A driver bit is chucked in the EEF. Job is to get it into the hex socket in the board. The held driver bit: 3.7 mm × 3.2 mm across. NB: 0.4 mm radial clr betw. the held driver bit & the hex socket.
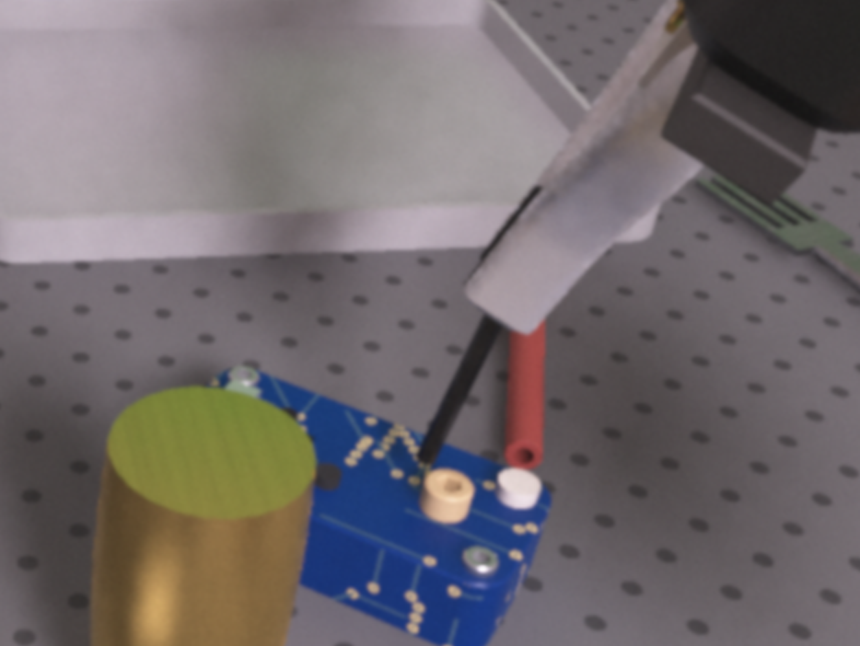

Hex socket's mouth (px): (449, 483)
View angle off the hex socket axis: 52°
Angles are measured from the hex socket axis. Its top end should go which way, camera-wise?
Toward the camera.
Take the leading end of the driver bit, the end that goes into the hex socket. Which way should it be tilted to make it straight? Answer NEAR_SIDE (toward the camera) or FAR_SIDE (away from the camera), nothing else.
FAR_SIDE
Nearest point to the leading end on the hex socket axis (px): (451, 477)
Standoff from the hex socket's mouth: 2 mm
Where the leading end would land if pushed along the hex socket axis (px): (422, 467)
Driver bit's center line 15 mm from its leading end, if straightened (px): (441, 393)
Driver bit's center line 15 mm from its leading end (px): (457, 392)
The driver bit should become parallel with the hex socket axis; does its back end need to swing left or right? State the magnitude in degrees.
10° left
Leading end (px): (424, 460)
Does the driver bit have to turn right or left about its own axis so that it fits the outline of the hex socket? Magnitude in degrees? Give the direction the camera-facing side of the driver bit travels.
Unclear from this view: somewhere between 34° left and 7° right. I'd look again from closer, or from another side.
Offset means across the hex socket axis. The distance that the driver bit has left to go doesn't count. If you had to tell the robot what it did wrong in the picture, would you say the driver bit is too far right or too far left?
I'd say it's too far left.
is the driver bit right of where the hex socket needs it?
no
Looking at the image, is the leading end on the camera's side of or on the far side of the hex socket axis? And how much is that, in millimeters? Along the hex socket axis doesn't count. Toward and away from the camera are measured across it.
3 mm to the far side
